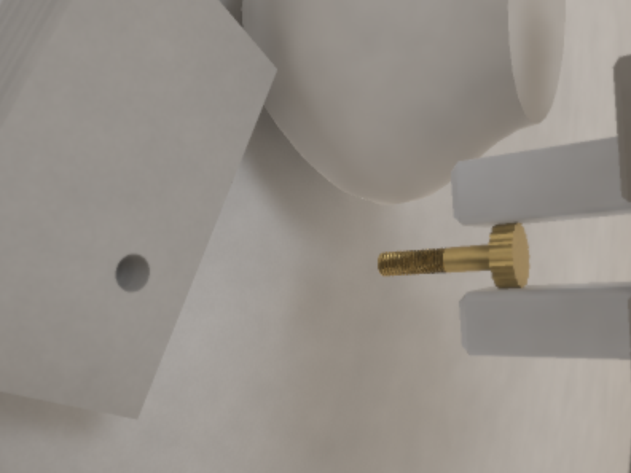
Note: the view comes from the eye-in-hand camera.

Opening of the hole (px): (133, 273)
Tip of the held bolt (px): (382, 264)
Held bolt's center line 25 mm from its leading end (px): (504, 256)
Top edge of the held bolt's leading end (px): (382, 252)
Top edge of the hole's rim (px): (135, 253)
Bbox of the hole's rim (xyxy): [115, 253, 149, 292]
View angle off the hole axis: 36°
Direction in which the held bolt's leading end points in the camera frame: [-0.87, 0.05, 0.49]
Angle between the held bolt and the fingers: 0°
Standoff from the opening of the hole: 15.0 mm
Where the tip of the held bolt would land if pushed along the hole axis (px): (323, 257)
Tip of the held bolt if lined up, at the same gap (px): (205, 284)
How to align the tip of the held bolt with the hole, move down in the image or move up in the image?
Down
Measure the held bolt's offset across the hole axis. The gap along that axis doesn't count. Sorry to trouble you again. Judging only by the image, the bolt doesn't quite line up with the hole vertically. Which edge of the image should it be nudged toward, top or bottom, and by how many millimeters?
Bottom, 6.8 mm
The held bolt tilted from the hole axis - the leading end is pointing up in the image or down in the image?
Down
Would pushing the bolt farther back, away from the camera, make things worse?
Yes
